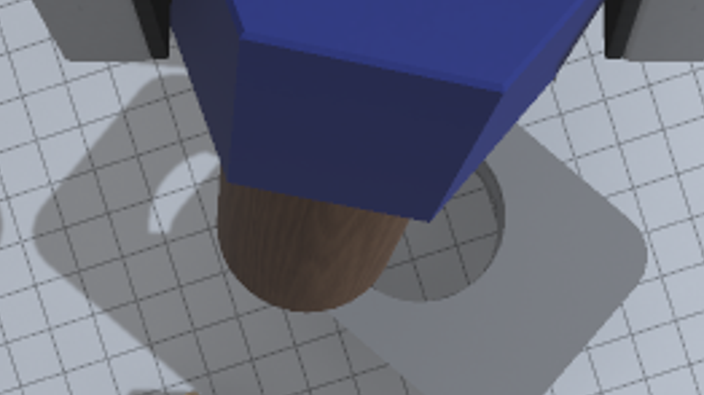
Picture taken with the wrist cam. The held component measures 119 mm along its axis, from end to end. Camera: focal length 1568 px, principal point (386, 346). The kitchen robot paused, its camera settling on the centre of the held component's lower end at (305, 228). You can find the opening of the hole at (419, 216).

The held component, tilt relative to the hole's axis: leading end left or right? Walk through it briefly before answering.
Leading end at (305, 228)
50 mm back along its center line: (334, 124)
If it were straight, that would be at (273, 204)
The difference has a component of 60.5 px right
At about 8.09 px/mm, that's 60.5 / 8.09 = 7.5 mm
Its top leans asin(7.5 / 50) = 9° that way, so its leading end points left
So: left

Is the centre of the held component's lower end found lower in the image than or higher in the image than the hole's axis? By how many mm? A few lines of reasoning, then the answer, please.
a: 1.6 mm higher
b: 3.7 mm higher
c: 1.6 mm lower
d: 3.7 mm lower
Leading end at (305, 228), hole at (419, 216)
Gap along the axis ≈ 28.2 mm
Pushed straight in, it lands at (318, 237)
Its miss has a component of 21.4 px toward the bottom of the picture
Scale that way ≈ 5.8 px/mm
Offset = 21.4 / 5.8 = 3.7 mm
So: d

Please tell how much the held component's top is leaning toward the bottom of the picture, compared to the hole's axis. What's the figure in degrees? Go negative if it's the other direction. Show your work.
Leading end at (305, 228)
50 mm back along its center line: (334, 124)
If it were straight, that would be at (273, 204)
The difference has a component of 81.1 px toward the top of the picture
At about 8.12 px/mm, that's 81.1 / 8.12 = 10.0 mm
Its top leans asin(10.0 / 50) = 12° that way, so its leading end points toward the bottom of the picture
So: -12
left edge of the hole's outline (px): (334, 216)
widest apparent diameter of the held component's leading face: 152 px
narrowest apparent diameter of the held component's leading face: 145 px
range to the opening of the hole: 27.1 cm
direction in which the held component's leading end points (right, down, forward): [-0.12, 0.18, 0.98]
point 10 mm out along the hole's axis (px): (419, 212)
